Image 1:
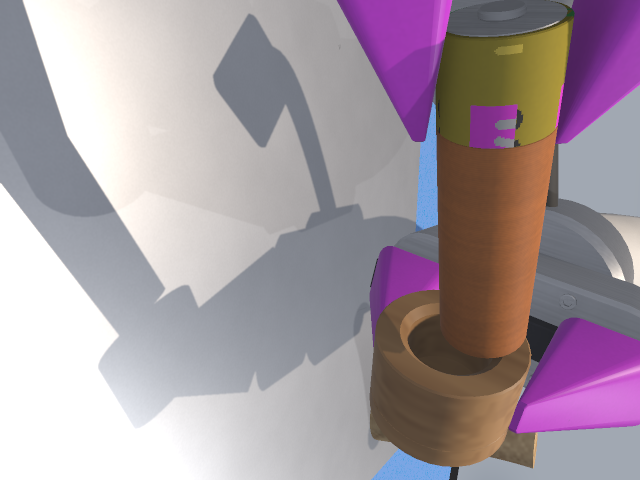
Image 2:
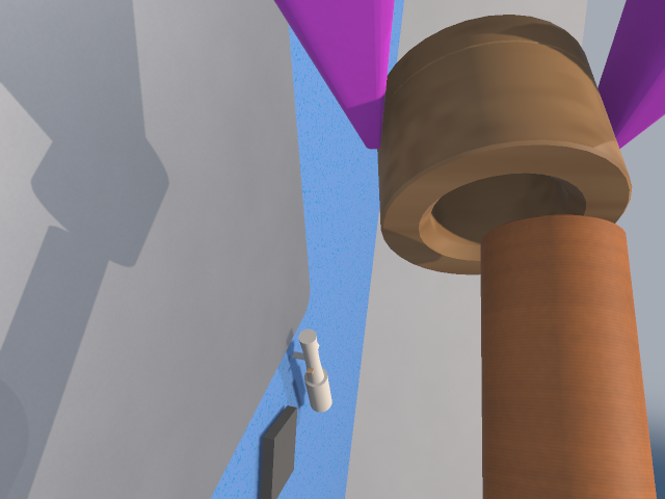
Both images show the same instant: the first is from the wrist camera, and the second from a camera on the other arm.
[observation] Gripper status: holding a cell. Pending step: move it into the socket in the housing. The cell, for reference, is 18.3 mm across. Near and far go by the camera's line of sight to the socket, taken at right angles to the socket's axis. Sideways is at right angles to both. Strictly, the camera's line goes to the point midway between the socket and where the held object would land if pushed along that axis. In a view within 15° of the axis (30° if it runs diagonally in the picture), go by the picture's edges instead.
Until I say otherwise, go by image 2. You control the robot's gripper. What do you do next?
Tilt the cell's tail end 8.3° right and 7.3° towards the camera, pivoting on its tip. Move the cell 6.1 mm left. Then slide it straight in.
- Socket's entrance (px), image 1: (451, 336)
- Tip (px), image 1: (482, 325)
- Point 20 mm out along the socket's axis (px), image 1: (465, 265)
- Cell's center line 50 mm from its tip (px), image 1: (495, 116)
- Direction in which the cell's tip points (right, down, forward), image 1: [0.17, 0.78, 0.61]
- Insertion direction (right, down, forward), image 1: [0.00, 0.84, 0.54]
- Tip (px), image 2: (549, 239)
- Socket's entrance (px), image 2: (498, 223)
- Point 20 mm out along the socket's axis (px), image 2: (523, 355)
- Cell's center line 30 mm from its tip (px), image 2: (563, 476)
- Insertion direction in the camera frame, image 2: [0.01, -0.87, 0.49]
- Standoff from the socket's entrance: 4.4 mm
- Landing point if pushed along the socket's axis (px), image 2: (543, 213)
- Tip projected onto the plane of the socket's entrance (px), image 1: (478, 340)
